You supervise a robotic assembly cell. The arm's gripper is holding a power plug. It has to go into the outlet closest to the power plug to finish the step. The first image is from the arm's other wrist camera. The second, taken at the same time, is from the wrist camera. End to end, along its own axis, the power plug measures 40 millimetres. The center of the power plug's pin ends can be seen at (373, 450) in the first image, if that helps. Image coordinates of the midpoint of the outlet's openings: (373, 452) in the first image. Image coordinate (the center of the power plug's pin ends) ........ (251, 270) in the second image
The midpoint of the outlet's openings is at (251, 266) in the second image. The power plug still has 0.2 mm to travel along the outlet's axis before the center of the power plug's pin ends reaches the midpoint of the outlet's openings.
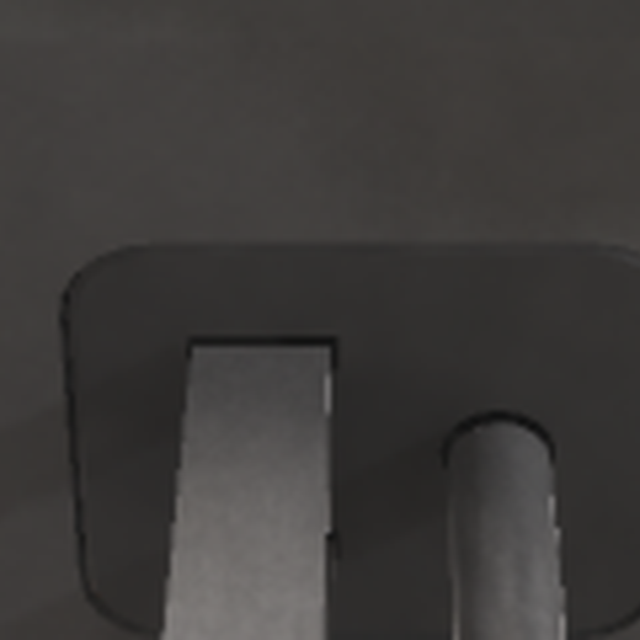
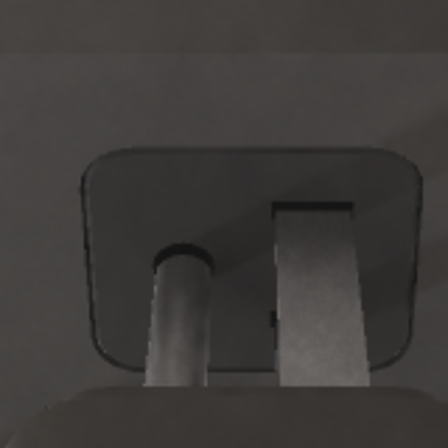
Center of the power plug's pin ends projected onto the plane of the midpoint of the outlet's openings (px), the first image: (373, 447)
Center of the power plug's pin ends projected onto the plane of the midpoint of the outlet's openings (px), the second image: (251, 269)
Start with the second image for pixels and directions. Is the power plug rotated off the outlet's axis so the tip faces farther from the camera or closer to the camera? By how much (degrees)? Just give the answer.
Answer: 0.0 degrees
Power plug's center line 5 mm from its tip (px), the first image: (373, 557)
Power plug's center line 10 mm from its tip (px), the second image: (251, 385)
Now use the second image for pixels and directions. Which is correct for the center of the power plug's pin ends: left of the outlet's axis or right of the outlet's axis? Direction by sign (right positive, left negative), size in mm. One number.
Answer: 0.0
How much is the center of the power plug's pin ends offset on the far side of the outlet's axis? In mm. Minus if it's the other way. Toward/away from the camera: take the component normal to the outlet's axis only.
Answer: 0.3
